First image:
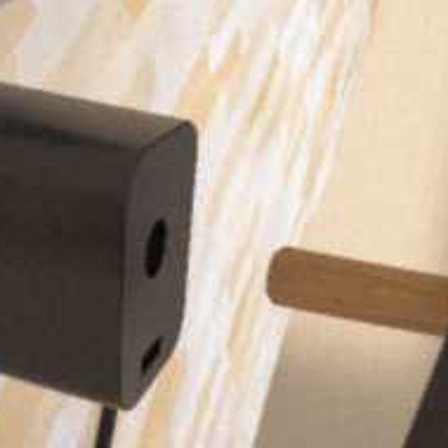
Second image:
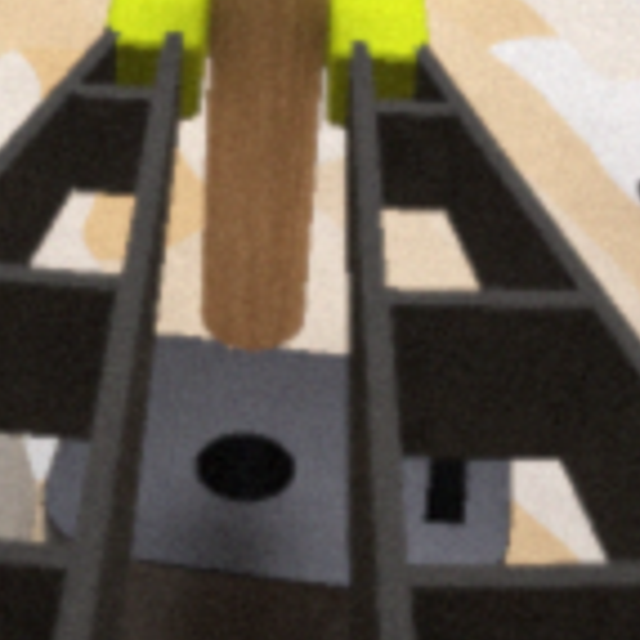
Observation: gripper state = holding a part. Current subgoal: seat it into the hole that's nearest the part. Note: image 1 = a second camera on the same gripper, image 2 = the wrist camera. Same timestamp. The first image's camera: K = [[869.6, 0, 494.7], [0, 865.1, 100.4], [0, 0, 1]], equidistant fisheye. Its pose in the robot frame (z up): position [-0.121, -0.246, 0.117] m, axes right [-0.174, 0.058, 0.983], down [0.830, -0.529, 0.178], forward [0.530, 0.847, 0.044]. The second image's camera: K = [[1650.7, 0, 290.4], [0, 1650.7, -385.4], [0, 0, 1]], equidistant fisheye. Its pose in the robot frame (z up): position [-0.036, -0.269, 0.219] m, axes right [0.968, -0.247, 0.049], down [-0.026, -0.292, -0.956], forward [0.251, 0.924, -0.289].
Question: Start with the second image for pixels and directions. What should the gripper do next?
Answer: It's lined up and straight, so push it straight in.
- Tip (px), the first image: [270, 273]
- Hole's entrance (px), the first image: [156, 248]
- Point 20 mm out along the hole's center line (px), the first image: [249, 269]
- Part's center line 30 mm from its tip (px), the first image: [419, 302]
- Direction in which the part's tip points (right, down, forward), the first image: [-0.98, -0.18, -0.04]
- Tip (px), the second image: [252, 326]
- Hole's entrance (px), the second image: [244, 466]
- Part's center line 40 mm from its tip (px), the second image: [266, 42]
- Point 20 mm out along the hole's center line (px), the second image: [250, 353]
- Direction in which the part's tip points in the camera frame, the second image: [-0.05, 0.95, 0.29]
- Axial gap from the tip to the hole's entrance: 24.5 mm
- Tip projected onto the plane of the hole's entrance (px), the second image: [244, 466]
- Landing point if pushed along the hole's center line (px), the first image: [156, 248]
